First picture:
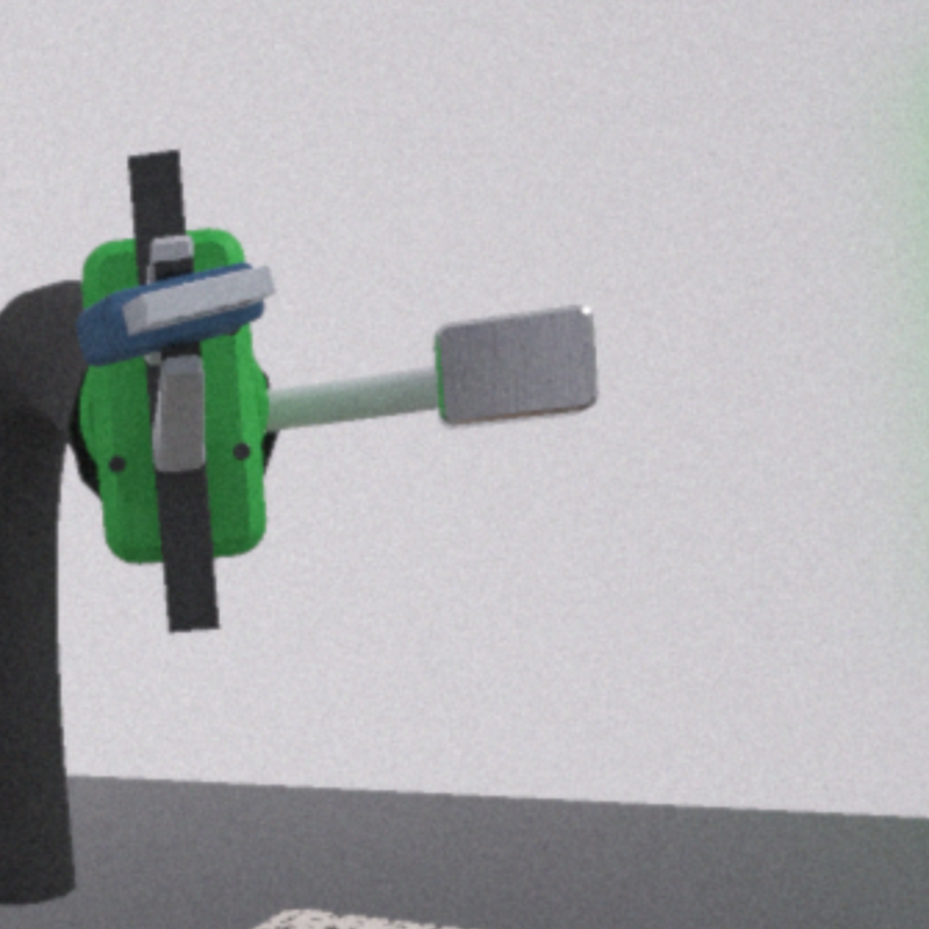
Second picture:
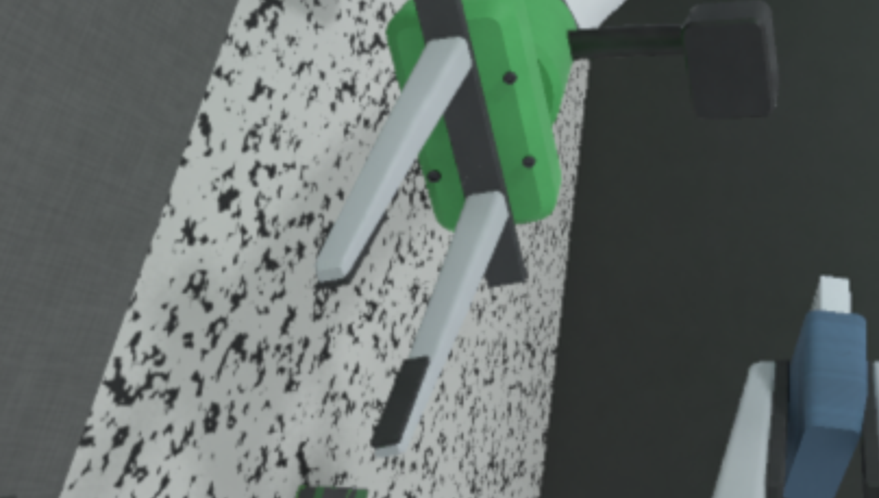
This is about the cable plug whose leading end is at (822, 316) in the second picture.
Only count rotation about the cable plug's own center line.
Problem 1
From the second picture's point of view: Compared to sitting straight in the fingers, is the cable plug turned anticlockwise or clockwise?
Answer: clockwise

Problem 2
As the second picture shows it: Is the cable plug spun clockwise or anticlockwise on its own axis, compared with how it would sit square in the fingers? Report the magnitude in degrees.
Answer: clockwise, 11°

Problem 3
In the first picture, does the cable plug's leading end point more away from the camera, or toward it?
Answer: toward
